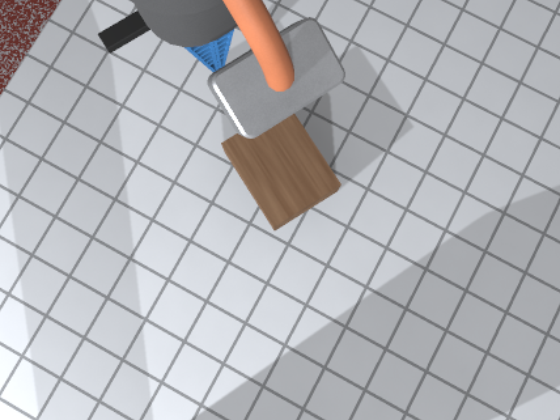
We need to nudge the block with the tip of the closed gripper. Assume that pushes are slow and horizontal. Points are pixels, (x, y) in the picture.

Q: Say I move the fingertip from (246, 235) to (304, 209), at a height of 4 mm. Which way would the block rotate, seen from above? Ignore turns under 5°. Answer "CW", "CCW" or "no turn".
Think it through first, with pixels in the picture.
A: In the picture, it goes mostly right.
The center of mass is at (280, 168).
The push's line passes below the center of mass.
Pushing right, below the center of mass, turns it counterclockwise.
Answer: CCW
